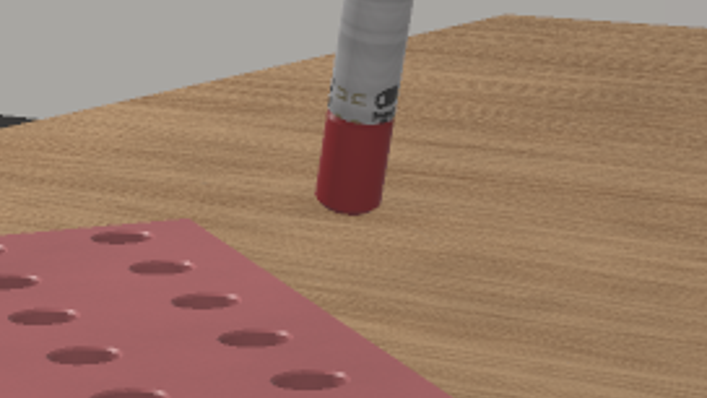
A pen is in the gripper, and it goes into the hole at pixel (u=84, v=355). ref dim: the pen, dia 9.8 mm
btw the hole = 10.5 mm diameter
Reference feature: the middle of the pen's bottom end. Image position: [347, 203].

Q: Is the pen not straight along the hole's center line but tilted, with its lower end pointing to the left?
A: yes
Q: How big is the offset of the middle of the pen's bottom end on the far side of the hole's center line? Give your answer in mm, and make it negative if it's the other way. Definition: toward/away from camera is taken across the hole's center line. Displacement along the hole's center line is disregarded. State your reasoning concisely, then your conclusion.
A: Lower end at [347, 203], hole at [84, 355]
Gap along the axis ≈ 20.7 mm
Pushed straight in, it lands at [348, 340]
Its miss has a component of 6.3 px further from the camera
Scale that way ≈ 1.65 px/mm
Offset = 6.3 / 1.65 = 3.8 mm
Answer: +3.8
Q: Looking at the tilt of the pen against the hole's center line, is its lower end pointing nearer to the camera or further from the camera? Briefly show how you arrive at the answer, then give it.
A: If it were straight, the pen would be seen about 79° from end-on
It's seen about 64° from end-on
Its upper end leans 79 - 64 = 15° nearer to the camera, so its lower end points further from the camera
Answer: further
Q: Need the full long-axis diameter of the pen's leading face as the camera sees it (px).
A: 53 px
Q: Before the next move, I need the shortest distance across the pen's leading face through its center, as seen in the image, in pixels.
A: 23 px
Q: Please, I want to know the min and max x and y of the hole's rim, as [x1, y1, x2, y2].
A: [49, 346, 119, 364]
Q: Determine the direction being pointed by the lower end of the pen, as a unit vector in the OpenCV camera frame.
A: [-0.09, 0.82, 0.56]
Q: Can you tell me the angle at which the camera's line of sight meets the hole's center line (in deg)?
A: 76°
